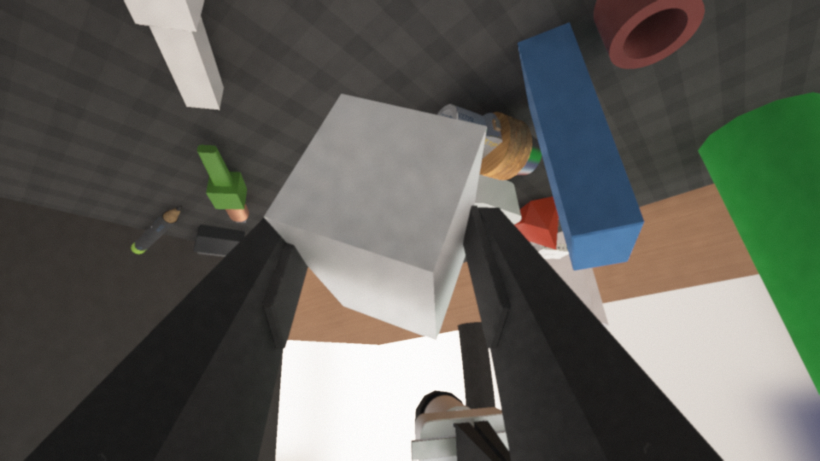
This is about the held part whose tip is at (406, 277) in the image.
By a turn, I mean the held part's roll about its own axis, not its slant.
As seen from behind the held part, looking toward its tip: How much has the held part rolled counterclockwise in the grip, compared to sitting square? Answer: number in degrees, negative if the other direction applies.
-22
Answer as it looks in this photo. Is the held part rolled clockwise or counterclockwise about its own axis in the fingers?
clockwise
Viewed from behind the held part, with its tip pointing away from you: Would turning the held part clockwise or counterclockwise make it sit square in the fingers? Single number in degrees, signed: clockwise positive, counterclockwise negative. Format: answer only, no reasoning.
-22
